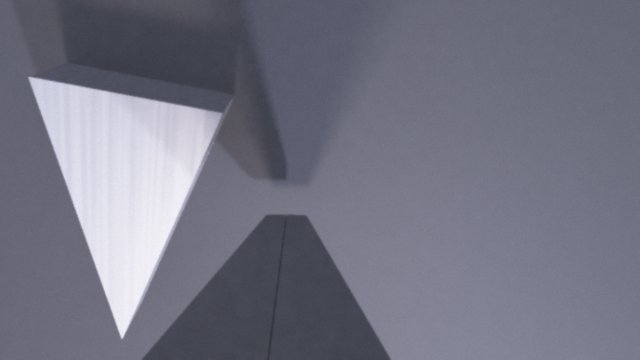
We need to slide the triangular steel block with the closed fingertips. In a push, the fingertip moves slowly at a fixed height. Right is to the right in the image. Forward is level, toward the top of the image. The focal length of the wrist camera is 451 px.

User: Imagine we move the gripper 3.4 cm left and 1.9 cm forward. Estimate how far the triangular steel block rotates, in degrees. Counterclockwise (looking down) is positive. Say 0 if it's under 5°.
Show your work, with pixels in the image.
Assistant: The push goes from [286, 220] to [146, 151].
In the image, it goes mostly left.
The center of mass is at [137, 176].
The push's line passes above the center of mass.
Pushing left, above the center of mass, turns it counterclockwise.
Answer: 30
